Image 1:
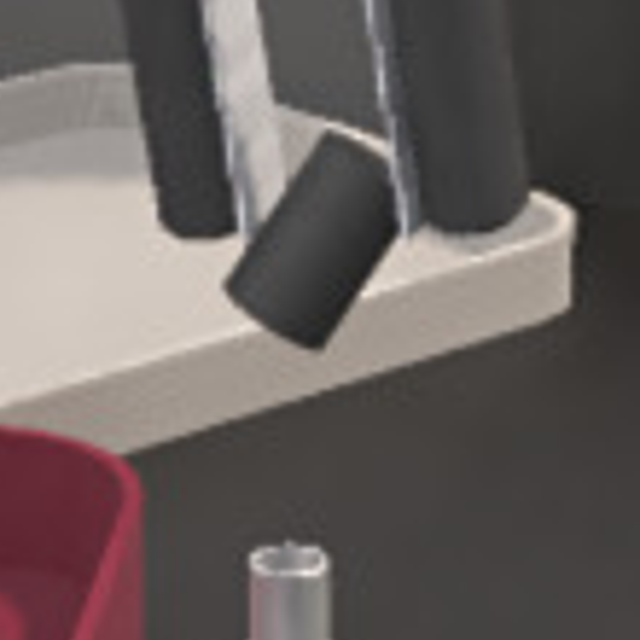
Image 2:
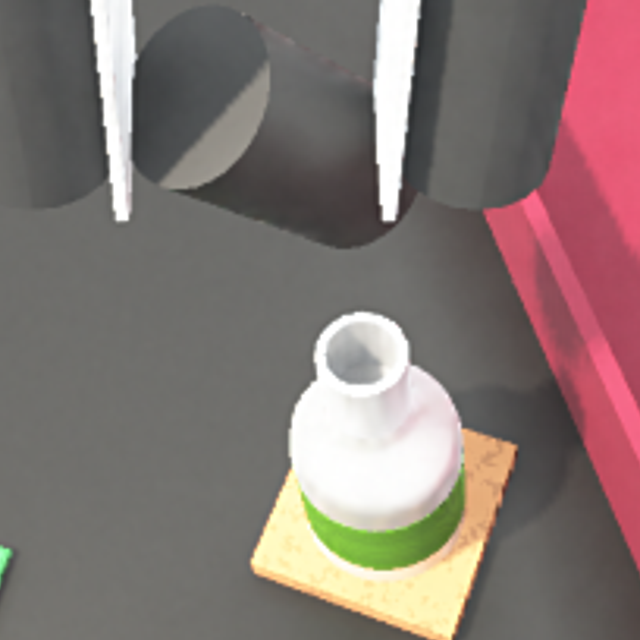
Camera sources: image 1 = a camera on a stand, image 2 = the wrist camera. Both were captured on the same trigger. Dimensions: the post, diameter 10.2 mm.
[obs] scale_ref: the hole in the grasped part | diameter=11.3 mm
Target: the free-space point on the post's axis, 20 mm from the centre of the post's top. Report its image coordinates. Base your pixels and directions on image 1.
(288, 414)
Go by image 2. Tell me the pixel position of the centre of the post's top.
(361, 352)
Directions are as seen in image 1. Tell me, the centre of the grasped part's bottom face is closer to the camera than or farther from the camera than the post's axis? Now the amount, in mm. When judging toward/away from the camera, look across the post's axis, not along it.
Farther, 0.1 mm
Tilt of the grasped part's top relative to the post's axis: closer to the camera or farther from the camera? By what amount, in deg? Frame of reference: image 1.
Farther, 6°
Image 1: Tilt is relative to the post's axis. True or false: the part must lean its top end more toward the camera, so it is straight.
True
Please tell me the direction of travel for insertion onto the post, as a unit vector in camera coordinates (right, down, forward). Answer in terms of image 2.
[0.14, 0.61, 0.78]
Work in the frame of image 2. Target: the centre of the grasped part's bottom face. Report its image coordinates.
(354, 168)
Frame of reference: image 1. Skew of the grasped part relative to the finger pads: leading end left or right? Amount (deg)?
Left, 36°
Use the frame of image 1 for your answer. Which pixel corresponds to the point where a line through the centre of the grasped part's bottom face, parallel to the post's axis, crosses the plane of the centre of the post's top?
(272, 559)
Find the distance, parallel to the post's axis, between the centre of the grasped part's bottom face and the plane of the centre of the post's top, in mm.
33.0 mm
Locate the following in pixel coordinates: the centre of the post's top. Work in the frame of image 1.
(288, 560)
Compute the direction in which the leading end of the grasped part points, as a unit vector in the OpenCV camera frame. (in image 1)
[-0.55, 0.82, 0.16]
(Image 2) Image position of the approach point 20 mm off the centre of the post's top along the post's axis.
(345, 253)
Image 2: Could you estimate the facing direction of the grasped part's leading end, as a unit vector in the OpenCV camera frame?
[0.59, 0.25, 0.76]
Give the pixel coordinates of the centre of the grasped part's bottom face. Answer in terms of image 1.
(271, 318)
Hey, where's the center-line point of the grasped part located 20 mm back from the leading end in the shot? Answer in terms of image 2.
(223, 109)
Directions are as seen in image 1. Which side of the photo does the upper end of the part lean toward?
The right.
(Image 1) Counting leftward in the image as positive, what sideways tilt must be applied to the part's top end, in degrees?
33°
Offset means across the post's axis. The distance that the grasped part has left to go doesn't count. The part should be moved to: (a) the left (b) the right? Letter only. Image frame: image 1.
b
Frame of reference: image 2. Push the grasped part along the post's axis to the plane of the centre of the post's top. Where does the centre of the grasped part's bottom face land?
(379, 346)
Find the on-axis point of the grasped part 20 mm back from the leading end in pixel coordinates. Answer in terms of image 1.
(358, 188)
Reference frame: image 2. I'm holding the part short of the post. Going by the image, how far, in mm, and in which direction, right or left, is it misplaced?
2.1 mm, right
